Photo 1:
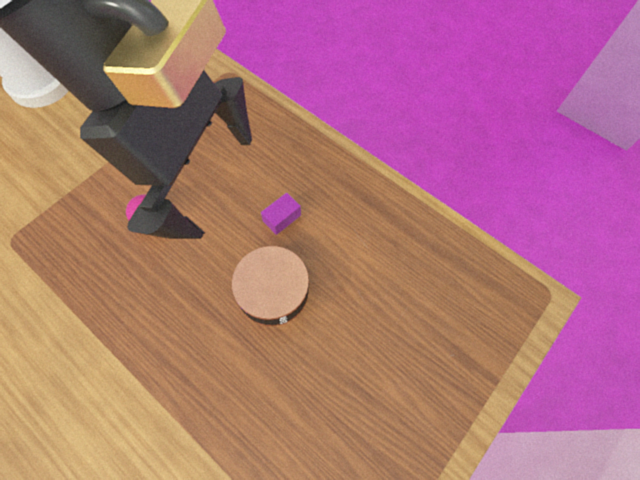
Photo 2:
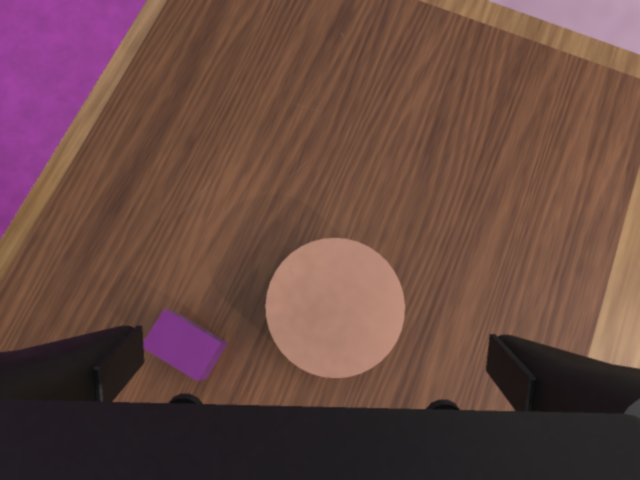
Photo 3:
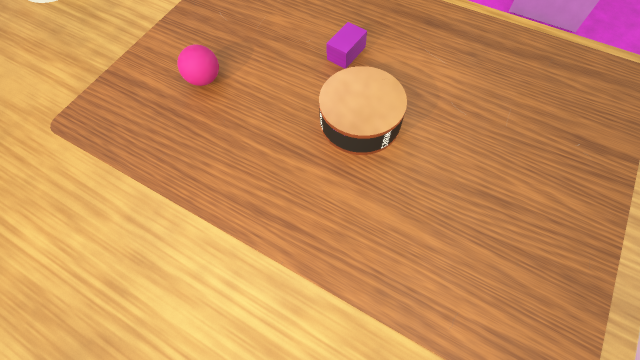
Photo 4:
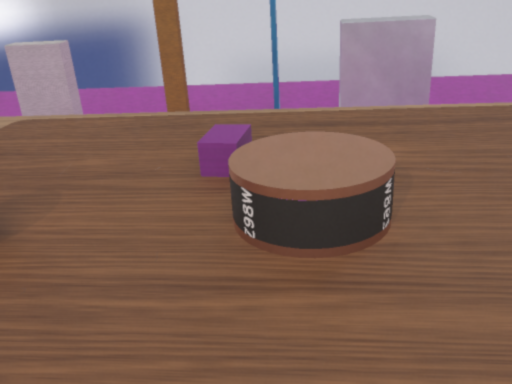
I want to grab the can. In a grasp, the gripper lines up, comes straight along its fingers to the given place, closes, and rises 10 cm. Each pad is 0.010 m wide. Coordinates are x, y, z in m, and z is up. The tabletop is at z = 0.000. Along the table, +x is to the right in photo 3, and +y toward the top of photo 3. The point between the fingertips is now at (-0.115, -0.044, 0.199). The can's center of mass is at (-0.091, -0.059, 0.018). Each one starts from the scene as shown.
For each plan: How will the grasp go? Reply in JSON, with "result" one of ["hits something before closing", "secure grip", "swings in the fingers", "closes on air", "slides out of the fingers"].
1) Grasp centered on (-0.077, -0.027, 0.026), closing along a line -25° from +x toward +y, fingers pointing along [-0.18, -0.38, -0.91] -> {"result": "slides out of the fingers"}
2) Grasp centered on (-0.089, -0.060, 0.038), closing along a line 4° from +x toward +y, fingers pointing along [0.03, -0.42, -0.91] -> {"result": "closes on air"}
